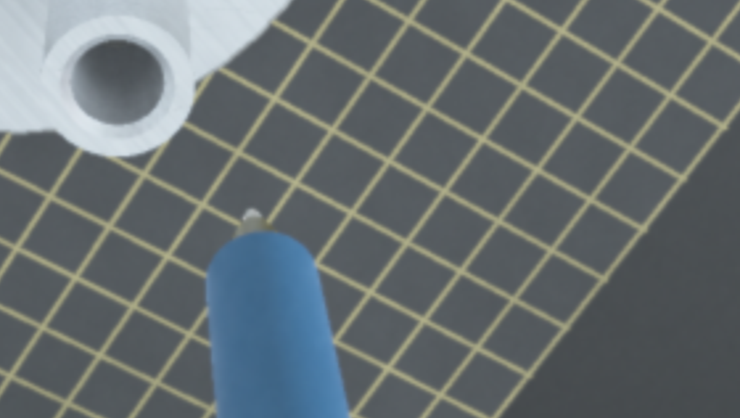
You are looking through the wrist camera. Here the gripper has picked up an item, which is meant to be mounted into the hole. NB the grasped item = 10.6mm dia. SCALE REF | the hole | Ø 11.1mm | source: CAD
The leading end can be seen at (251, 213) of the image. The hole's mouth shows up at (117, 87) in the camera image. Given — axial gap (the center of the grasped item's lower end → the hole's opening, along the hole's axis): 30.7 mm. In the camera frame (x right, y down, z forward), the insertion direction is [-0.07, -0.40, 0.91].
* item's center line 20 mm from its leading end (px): (265, 302)
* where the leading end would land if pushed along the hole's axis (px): (235, 90)
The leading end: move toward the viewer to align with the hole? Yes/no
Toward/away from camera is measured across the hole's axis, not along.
yes
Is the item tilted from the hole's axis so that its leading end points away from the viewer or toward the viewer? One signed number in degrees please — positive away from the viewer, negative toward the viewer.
4
